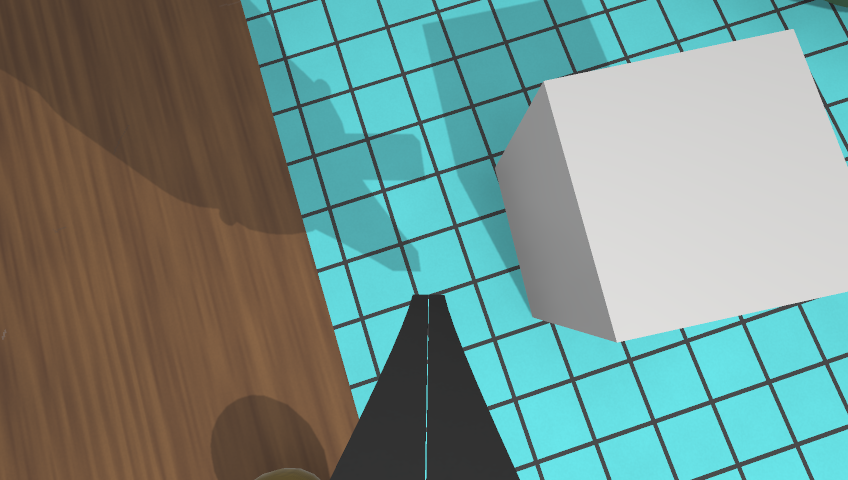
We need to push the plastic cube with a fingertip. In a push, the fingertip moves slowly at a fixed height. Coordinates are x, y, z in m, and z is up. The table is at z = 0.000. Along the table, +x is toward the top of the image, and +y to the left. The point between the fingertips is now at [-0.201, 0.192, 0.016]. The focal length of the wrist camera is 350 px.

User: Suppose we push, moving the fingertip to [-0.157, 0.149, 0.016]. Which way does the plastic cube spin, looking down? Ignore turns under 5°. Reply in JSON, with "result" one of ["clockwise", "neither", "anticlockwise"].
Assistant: {"result": "clockwise"}
